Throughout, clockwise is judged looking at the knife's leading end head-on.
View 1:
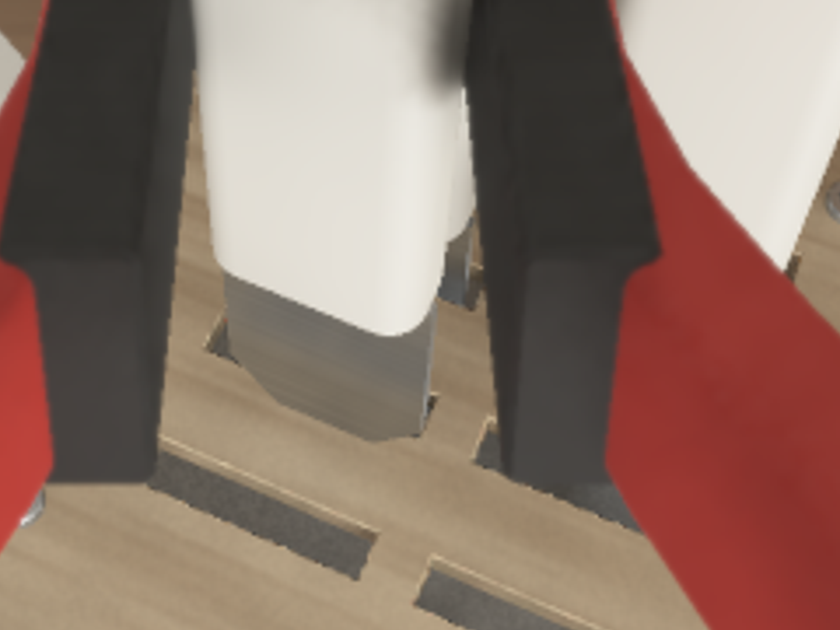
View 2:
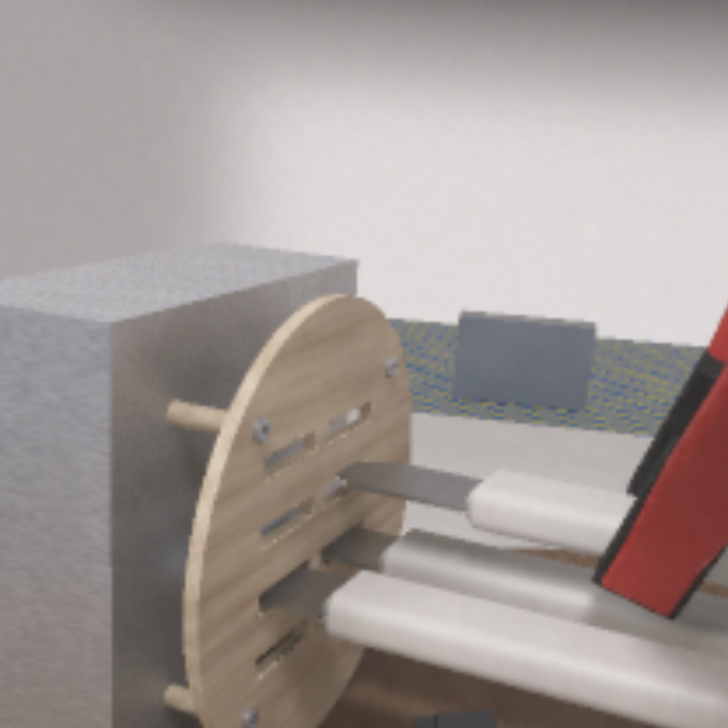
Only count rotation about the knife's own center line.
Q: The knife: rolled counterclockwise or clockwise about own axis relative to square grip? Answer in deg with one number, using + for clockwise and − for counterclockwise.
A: -24

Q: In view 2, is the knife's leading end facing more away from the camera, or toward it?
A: Away
